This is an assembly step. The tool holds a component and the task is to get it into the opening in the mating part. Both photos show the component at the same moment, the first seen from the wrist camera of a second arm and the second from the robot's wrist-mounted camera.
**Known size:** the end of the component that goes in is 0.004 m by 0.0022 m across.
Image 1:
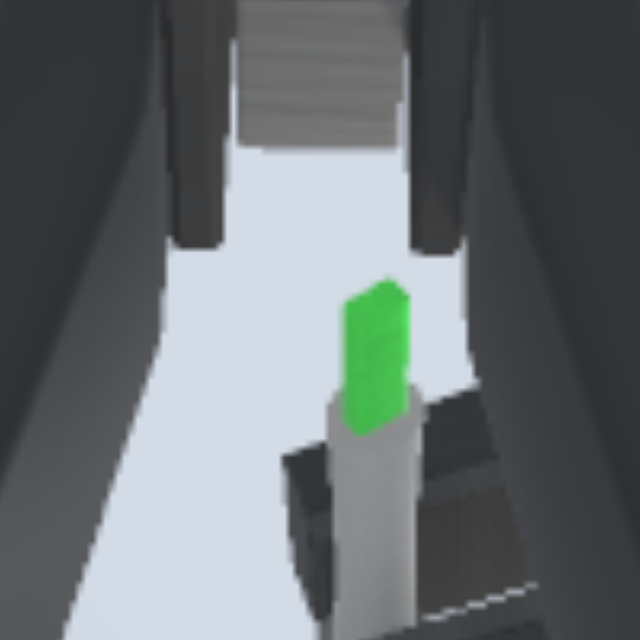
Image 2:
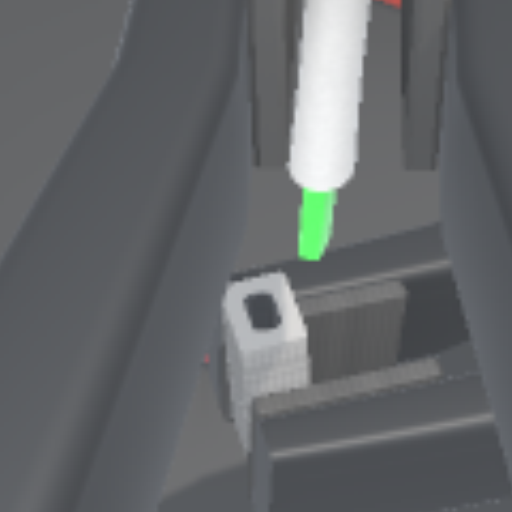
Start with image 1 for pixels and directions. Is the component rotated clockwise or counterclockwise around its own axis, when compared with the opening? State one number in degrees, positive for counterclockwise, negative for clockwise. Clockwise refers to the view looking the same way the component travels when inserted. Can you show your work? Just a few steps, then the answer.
Across its tip, its midline runs from (347, 317) to (402, 285)
Matched to the opening, that would run from (340, 301) to (409, 301)
So it's rolled about 37° clockwise
=> -37

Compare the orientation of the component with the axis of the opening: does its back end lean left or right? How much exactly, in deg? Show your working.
Tip at (375, 301)
30 mm back along its center line: (375, 567)
If it were straight, that would be at (361, 541)
The difference has a component of 14.9 px right
At about 14.35 px/mm, that's 14.9 / 14.35 = 1.0 mm
Its back end leans asin(1.0 / 30) = 2° that way, so its tip points left
=> Right, 2 degrees

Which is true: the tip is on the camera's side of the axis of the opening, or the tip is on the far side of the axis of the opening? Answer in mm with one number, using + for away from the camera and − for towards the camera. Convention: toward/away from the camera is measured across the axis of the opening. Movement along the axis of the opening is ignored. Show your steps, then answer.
Image 1: tip at (375, 301), opening at (318, 101)
Image 2: tip at (314, 244), opening at (262, 311)
Let g be the gap along the axis, d the offset away from image 1's camera, and s the offset to the right in image 1
s ≈ 3.7 mm
In image 1 it looks 11.8 mm out along the axis: 0.64 g - 0.77 d + 0.02 s = 11.8
In image 2 it looks 5.3 mm across the axis (right is positive): -0.97 d + 0.24 s = 5.3
Solving: g = 12.8 mm, d = -4.5 mm
=> -4.5
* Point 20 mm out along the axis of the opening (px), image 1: (314, 303)
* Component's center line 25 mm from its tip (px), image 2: (332, 51)
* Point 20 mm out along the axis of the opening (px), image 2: (253, 178)
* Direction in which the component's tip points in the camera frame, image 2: [-0.10, 0.75, 0.65]
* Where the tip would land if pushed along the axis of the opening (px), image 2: (316, 327)
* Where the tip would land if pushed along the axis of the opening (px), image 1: (383, 167)

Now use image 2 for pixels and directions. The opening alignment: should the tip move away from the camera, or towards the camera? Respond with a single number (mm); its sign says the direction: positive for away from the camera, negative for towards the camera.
2.3

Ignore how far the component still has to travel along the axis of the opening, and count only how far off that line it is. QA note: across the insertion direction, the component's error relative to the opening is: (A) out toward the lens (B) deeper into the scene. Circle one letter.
A
